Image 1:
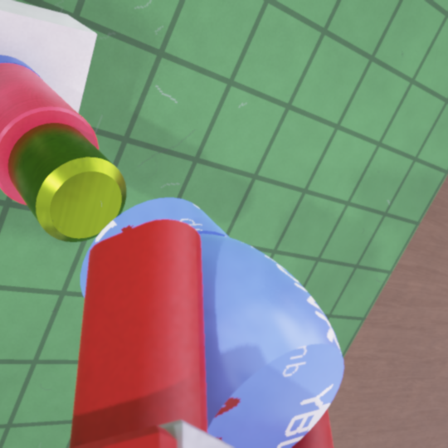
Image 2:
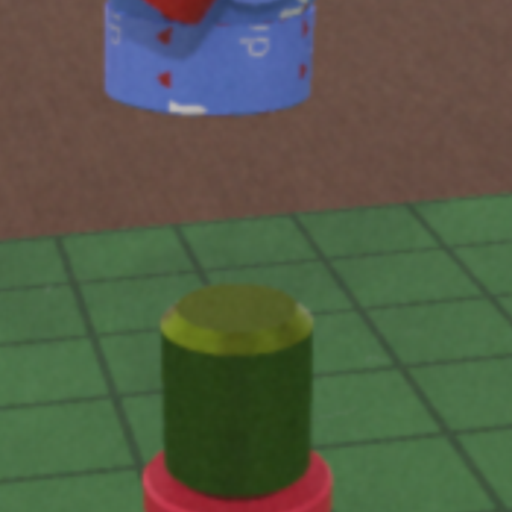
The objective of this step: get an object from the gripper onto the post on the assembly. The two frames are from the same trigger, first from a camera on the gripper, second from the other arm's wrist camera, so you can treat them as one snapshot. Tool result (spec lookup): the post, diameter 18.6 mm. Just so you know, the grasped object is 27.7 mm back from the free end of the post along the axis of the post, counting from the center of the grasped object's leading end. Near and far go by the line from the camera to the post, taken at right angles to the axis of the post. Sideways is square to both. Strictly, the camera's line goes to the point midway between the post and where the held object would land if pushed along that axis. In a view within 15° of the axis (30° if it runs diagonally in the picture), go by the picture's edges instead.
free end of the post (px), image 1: (86, 205)
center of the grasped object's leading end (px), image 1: (148, 259)
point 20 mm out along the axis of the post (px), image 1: (129, 257)
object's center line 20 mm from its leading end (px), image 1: (215, 340)
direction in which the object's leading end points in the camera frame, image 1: [-0.55, -0.52, 0.65]
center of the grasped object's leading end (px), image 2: (207, 91)
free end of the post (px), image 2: (236, 307)
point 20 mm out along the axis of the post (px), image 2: (236, 148)
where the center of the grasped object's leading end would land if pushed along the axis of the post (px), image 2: (209, 316)
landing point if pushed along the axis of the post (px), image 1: (84, 186)
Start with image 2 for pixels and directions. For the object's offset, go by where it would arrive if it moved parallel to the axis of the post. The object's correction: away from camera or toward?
Away from the camera.
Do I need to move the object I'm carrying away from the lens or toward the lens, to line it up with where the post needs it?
I need to move it away from the lens.
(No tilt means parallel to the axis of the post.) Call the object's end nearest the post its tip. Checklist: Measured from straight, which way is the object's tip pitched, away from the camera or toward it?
The tip is pitched 4° toward the camera.
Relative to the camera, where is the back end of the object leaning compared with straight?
Away from the camera
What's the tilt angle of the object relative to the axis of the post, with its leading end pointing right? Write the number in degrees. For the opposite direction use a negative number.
-2
